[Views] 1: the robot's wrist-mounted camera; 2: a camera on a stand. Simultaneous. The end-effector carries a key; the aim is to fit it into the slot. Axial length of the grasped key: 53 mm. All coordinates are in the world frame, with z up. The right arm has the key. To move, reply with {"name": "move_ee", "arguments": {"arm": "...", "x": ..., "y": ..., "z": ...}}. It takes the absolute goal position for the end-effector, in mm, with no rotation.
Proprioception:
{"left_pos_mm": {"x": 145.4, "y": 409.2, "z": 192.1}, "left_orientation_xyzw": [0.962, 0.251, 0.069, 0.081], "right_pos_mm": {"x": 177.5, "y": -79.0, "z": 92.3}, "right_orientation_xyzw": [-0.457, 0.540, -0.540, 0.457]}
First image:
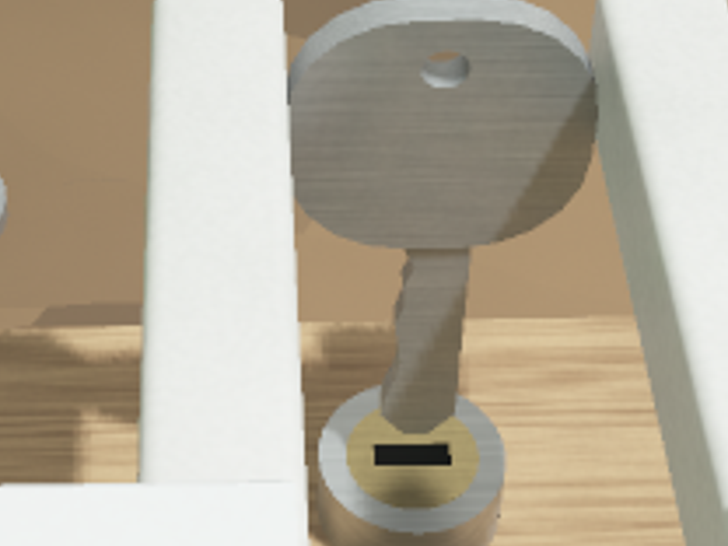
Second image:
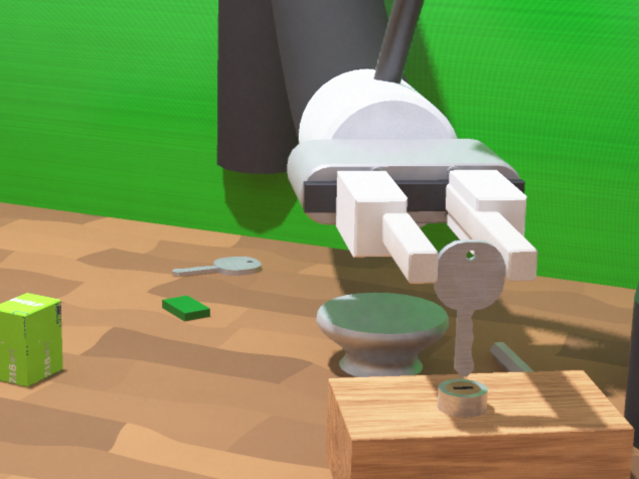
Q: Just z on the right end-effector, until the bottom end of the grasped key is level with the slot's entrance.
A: {"name": "move_ee", "arguments": {"arm": "right", "x": 177.5, "y": -79.0, "z": 87.5}}
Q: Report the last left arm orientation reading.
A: [0.962, 0.251, 0.069, 0.081]
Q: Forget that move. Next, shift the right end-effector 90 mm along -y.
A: {"name": "move_ee", "arguments": {"arm": "right", "x": 177.5, "y": -169.0, "z": 92.3}}
